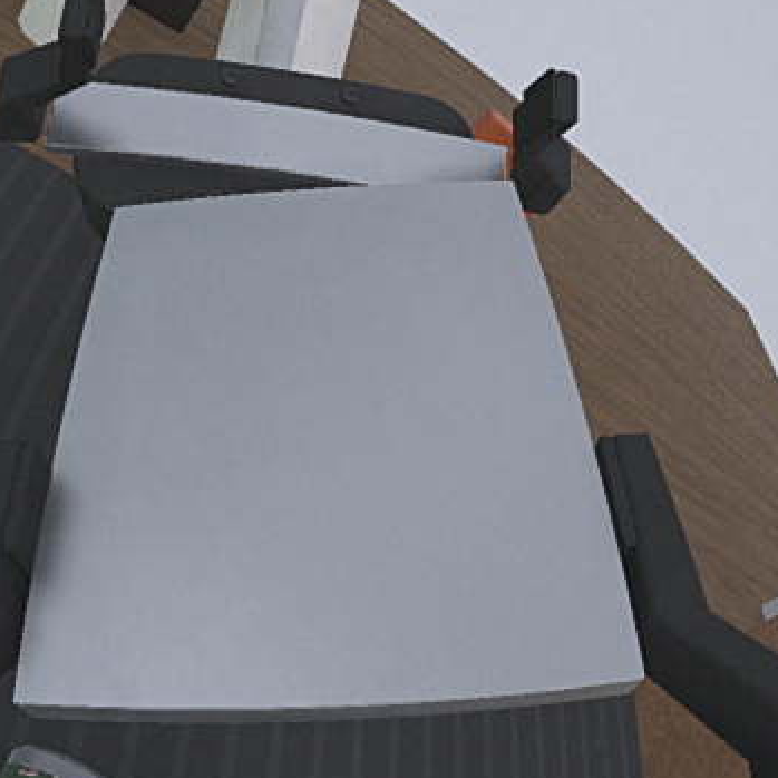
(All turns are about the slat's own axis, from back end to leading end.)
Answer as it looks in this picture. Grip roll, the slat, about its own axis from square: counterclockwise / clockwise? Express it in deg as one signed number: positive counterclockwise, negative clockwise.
4

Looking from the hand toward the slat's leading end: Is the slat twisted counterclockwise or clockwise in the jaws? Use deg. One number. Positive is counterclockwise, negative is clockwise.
4

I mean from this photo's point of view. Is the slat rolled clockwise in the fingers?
No
